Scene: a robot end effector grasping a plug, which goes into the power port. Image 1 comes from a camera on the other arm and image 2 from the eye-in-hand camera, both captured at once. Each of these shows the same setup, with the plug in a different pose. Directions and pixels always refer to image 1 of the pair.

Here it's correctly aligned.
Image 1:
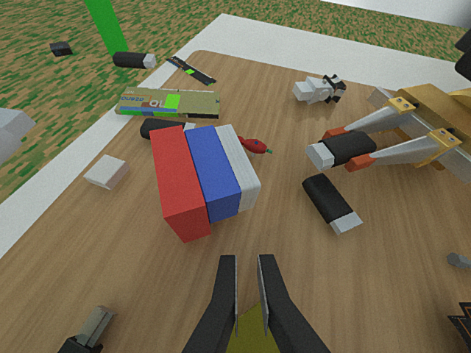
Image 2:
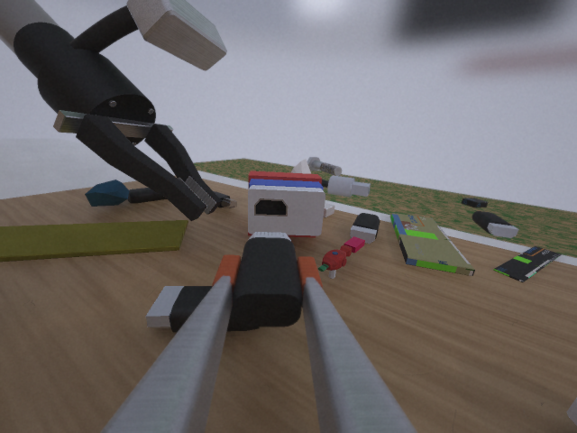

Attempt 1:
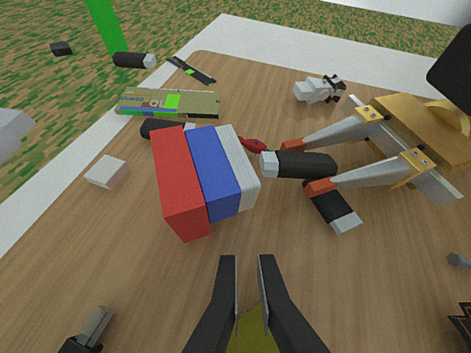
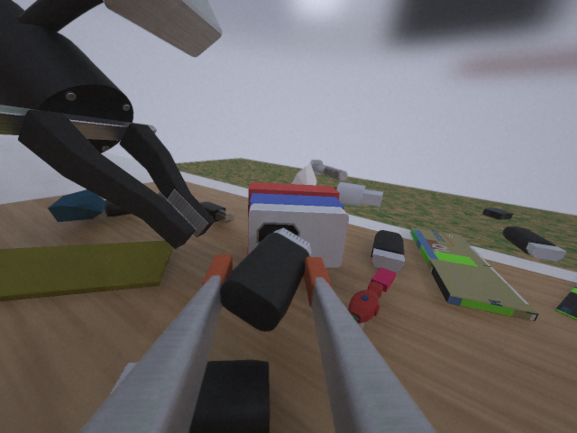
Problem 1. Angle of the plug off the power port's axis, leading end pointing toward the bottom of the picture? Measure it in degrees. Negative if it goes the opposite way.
-18.2
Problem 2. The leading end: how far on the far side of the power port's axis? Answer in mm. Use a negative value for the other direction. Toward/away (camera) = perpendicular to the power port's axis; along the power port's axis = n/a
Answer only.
2.8
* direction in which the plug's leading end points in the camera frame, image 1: [-1.00, -0.05, -0.05]

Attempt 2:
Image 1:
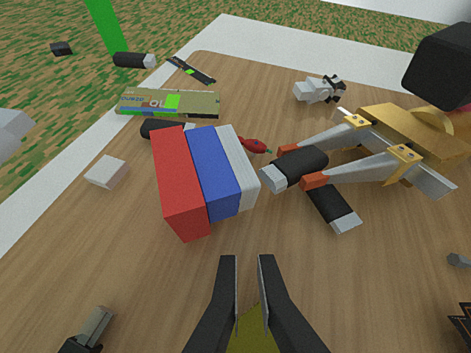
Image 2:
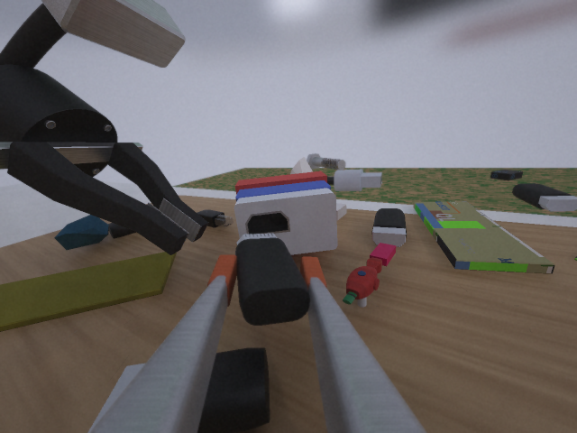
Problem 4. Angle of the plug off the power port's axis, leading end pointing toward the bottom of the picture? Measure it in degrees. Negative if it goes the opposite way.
8.3
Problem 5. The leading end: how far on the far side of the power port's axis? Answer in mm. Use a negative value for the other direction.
2.0
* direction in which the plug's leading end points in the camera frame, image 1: [-0.86, 0.39, -0.32]
